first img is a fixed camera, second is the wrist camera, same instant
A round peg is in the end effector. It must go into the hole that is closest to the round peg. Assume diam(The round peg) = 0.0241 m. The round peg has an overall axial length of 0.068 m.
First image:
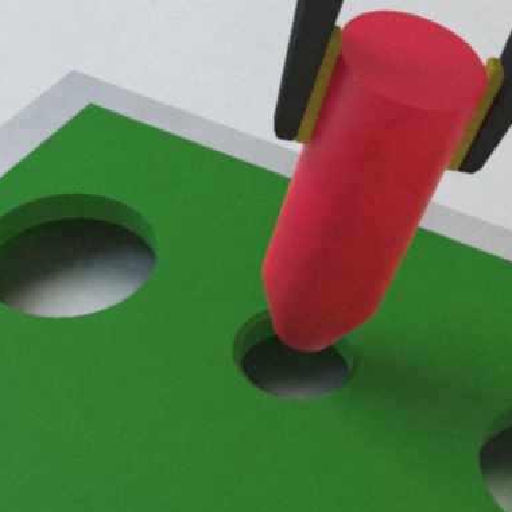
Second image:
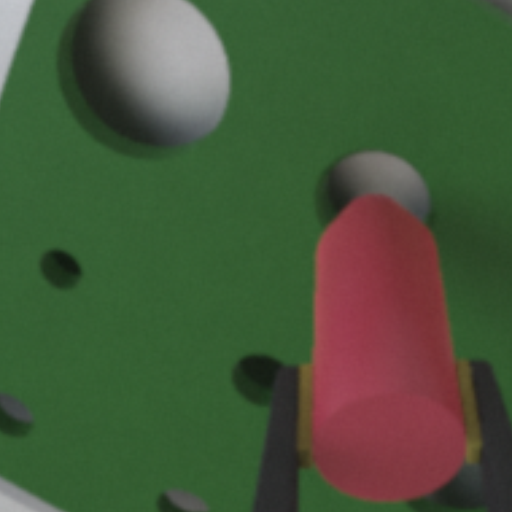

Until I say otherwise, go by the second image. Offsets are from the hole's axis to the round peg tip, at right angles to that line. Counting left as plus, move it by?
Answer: 1 mm

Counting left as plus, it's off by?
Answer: -1 mm

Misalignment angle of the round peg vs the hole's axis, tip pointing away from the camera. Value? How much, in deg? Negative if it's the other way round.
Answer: -1

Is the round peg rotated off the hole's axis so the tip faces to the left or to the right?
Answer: left

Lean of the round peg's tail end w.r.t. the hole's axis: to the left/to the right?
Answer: right

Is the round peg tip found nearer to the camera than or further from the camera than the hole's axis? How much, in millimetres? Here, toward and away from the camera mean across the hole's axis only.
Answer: 1 mm nearer

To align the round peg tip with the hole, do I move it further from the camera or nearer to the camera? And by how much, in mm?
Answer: 1 mm further
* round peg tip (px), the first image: (304, 325)
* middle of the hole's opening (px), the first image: (296, 350)
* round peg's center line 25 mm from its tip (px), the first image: (337, 244)
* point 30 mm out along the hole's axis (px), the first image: (305, 246)
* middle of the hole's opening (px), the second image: (374, 205)
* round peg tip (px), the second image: (374, 220)
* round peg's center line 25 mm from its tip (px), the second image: (378, 288)
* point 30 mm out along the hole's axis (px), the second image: (350, 273)
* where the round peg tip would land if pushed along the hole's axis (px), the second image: (379, 204)
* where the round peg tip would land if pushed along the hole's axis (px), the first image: (302, 350)
